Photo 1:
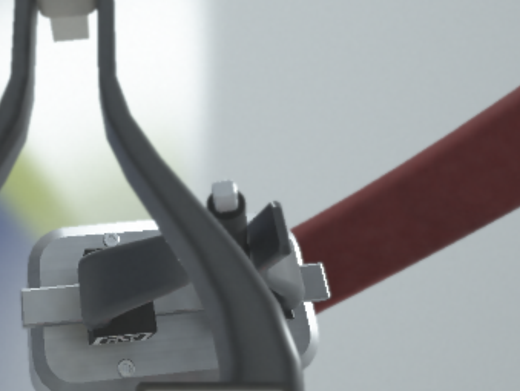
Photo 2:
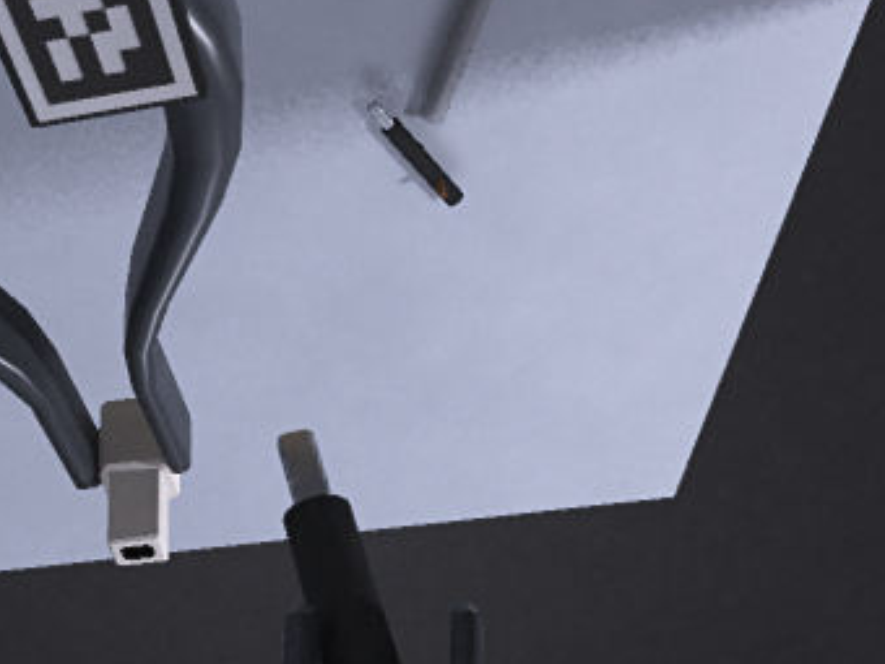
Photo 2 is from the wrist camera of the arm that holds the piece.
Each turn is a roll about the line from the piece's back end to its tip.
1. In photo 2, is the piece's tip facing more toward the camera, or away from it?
away
